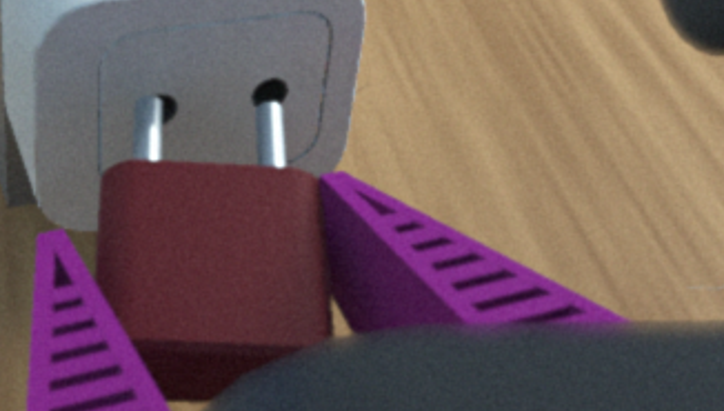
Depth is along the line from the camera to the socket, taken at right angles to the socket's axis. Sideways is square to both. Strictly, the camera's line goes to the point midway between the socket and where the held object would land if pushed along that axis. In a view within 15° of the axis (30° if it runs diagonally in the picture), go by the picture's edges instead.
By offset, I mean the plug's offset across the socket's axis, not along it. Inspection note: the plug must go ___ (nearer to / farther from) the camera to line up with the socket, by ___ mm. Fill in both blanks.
Farther from, 4.0 mm
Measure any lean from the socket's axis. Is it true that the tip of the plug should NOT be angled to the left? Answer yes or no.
no
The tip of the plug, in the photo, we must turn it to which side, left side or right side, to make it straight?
left
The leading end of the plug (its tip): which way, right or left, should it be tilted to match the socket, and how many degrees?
Left, 20°
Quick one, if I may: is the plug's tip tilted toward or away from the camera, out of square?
Toward
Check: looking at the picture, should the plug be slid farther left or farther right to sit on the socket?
Farther right
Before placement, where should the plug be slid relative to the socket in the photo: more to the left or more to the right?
It should be slid more to the right.
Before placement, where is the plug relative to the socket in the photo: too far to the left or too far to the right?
It's too far to the left.
